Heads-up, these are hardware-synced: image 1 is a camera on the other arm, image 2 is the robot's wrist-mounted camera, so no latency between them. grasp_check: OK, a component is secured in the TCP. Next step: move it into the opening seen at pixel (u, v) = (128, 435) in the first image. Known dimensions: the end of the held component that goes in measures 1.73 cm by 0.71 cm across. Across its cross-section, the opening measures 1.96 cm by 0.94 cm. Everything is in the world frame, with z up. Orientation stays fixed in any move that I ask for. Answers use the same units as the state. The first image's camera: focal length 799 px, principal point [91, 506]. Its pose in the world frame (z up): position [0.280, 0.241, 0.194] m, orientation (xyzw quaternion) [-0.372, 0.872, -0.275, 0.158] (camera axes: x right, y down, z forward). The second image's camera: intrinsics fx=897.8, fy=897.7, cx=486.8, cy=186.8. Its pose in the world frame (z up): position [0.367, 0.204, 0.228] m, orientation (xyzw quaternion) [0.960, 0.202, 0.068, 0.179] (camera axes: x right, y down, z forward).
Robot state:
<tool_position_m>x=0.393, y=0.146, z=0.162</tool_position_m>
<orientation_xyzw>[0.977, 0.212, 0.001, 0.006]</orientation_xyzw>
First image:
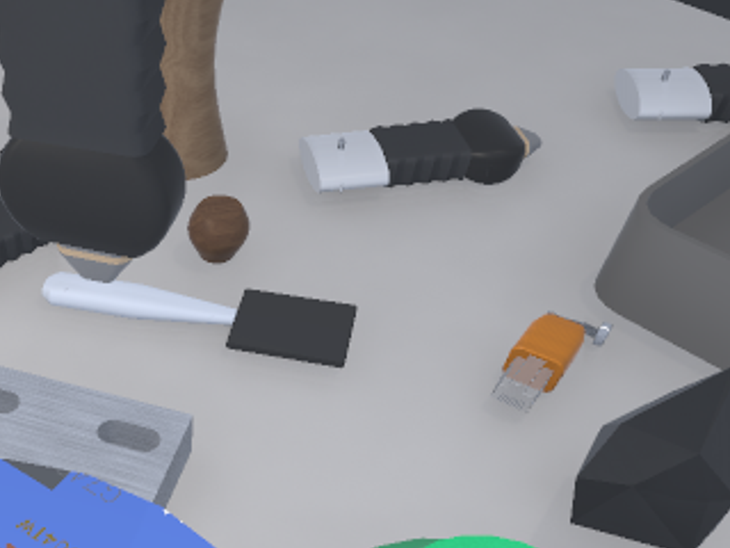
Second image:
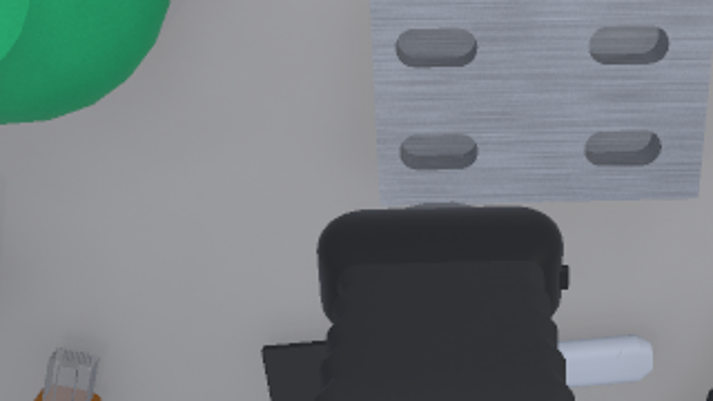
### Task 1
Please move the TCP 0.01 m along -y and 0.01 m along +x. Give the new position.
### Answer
x=0.403, y=0.136, z=0.162
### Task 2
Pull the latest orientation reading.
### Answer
[0.977, 0.212, 0.001, 0.006]
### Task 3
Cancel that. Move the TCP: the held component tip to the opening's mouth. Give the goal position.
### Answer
x=0.398, y=0.135, z=0.096
